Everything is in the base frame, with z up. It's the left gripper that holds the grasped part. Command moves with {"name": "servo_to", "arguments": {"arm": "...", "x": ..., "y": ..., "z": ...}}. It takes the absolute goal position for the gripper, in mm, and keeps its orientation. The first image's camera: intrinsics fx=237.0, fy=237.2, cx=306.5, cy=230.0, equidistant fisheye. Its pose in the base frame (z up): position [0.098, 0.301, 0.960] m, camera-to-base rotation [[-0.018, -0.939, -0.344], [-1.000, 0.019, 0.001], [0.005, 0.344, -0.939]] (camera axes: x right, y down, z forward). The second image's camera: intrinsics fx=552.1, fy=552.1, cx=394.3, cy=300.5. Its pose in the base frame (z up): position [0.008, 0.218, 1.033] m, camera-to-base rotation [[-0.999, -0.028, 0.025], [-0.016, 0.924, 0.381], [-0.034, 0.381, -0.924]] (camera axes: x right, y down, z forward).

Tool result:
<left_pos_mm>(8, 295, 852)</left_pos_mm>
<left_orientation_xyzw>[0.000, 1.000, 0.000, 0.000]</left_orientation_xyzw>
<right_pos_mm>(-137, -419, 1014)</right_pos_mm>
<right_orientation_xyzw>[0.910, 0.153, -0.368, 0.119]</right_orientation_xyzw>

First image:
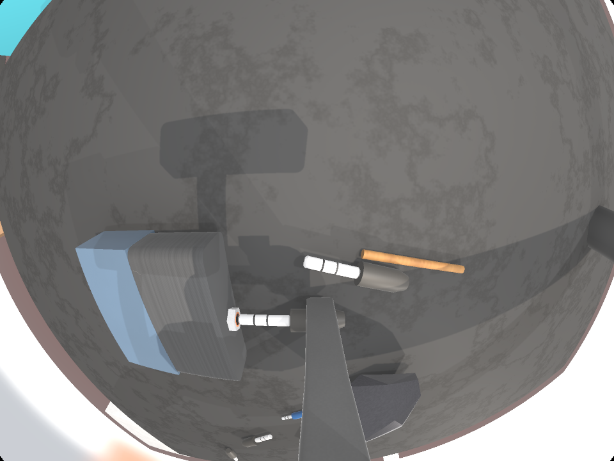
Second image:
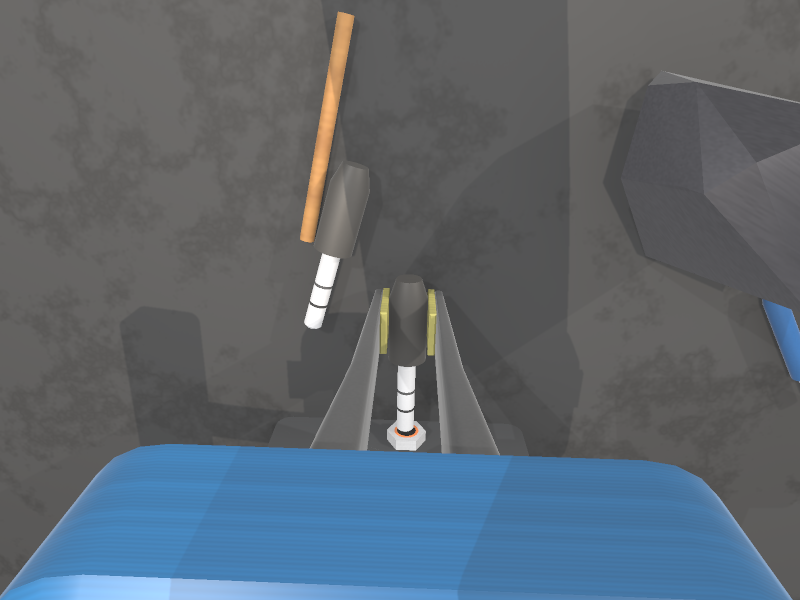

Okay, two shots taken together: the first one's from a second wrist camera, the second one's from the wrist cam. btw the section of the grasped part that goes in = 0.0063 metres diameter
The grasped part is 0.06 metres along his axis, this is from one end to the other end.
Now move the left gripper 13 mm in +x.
{"name": "servo_to", "arguments": {"arm": "left", "x": 21, "y": 295, "z": 852}}
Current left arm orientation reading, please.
[0.000, 1.000, 0.000, 0.000]
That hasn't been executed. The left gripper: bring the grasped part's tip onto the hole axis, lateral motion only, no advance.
{"name": "servo_to", "arguments": {"arm": "left", "x": 7, "y": 295, "z": 852}}
